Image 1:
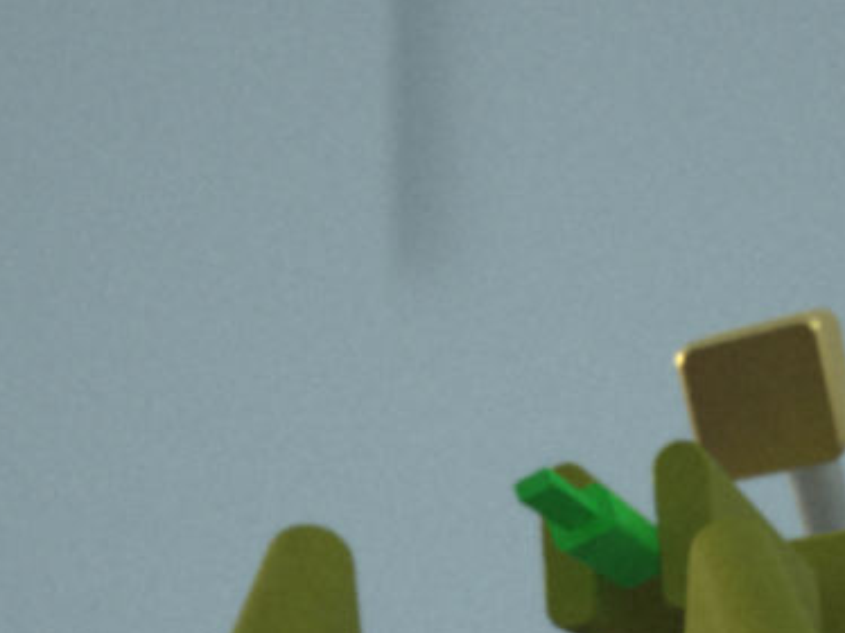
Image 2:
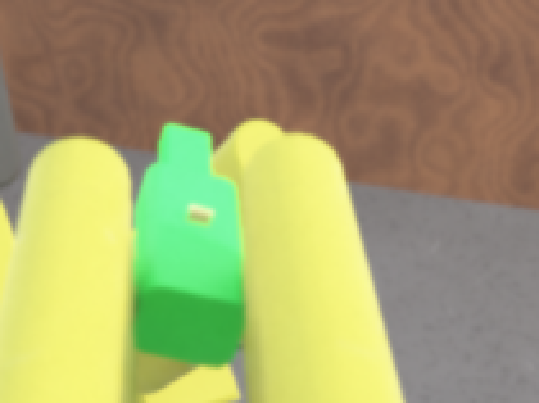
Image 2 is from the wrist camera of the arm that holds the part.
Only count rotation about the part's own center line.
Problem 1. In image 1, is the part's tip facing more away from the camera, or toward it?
toward
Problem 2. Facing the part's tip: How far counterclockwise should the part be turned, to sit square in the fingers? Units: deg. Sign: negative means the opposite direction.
-17
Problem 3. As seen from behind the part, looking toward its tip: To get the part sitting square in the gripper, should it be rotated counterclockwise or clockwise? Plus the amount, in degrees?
counterclockwise, 17°
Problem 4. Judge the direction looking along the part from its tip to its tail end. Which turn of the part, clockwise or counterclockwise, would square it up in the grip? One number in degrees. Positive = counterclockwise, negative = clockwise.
-17
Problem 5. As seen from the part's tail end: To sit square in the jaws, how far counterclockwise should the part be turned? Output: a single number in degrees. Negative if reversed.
+17
